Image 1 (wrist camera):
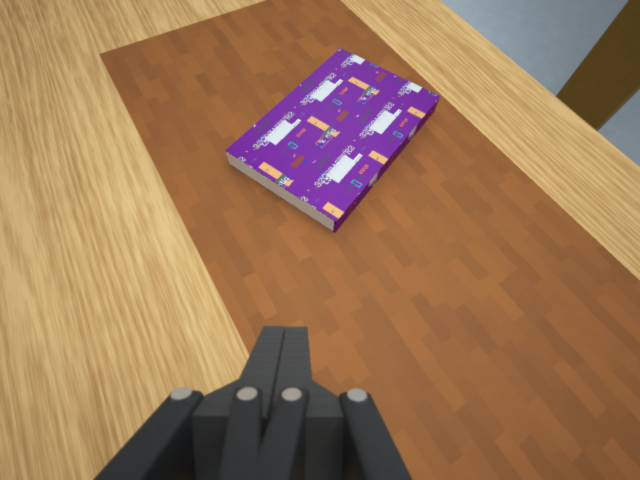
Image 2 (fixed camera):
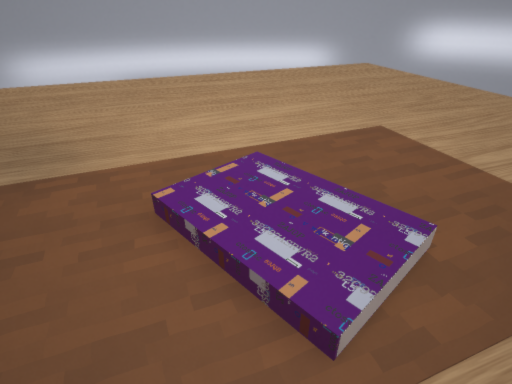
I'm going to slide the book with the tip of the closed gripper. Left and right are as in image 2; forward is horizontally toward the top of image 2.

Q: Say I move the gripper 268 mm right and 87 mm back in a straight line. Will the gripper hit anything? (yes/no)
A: no
